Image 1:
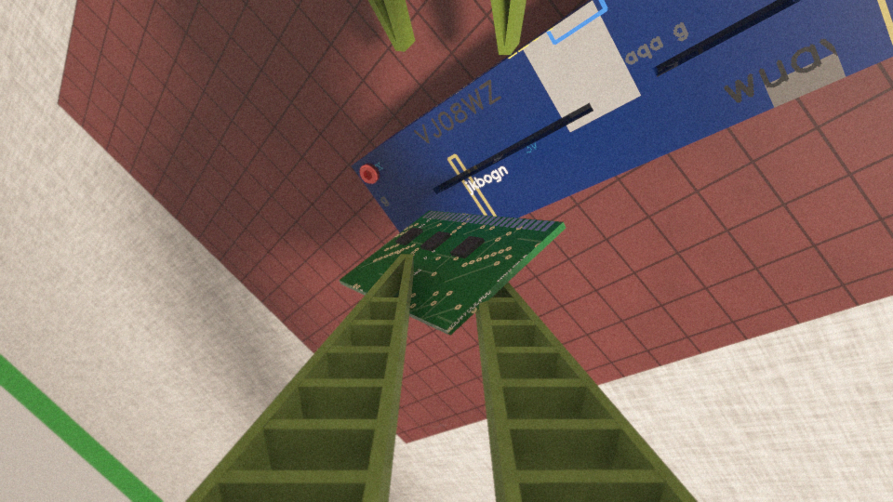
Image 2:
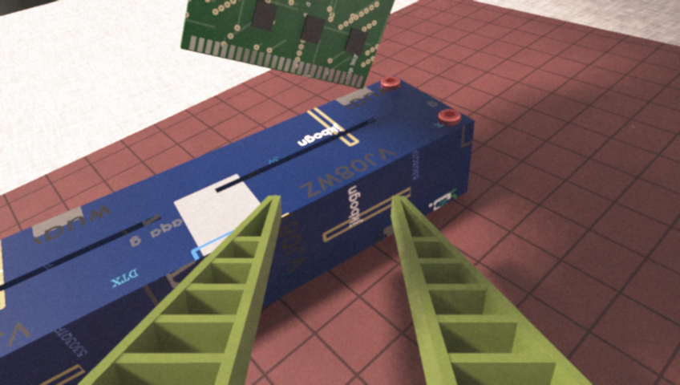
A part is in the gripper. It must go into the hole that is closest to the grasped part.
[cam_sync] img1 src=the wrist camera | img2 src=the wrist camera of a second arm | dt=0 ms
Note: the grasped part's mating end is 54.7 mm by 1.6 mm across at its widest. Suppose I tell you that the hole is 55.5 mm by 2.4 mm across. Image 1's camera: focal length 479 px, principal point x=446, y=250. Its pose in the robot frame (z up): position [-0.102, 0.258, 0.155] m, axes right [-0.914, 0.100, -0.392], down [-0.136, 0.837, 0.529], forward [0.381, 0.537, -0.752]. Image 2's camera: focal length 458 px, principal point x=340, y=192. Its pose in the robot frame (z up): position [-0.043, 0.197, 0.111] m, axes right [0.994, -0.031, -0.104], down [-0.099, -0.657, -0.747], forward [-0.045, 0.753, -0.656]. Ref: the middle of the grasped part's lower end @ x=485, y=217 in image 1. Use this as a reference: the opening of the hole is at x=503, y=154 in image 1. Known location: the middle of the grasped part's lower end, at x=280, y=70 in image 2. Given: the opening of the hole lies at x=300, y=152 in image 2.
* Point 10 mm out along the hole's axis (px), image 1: x=492, y=168
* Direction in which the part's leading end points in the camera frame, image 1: [0.71, -0.59, 0.39]
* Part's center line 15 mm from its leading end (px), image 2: x=294, y=17
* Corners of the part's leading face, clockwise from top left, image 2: x=182, y=48, x=358, y=87, x=360, y=89, x=183, y=49
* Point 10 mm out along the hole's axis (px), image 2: x=295, y=124
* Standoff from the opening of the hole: 0.0236 m
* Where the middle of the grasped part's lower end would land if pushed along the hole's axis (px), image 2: x=294, y=139
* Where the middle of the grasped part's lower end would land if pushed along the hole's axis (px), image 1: x=512, y=179
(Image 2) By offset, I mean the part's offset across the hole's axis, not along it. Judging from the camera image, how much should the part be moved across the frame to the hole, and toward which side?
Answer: 1.1 mm toward the right
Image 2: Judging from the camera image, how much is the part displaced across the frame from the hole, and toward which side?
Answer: 1.1 mm toward the left
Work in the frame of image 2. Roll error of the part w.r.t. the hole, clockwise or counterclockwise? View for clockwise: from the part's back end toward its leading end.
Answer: Clockwise
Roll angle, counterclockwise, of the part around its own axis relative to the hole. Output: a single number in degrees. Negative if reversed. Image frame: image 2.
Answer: -10
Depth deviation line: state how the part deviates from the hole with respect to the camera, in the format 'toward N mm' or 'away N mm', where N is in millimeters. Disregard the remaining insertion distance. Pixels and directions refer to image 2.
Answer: away 7.9 mm
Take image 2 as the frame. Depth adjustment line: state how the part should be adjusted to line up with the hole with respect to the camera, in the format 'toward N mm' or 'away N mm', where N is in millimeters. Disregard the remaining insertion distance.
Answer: toward 7.9 mm
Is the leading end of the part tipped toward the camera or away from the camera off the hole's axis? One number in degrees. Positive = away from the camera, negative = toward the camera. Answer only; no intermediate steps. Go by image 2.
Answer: -10
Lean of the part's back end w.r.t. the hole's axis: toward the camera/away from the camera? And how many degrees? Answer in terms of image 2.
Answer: Away, 10 degrees
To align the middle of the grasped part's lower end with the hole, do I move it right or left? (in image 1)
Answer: Left
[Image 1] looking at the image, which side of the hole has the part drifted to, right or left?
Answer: right
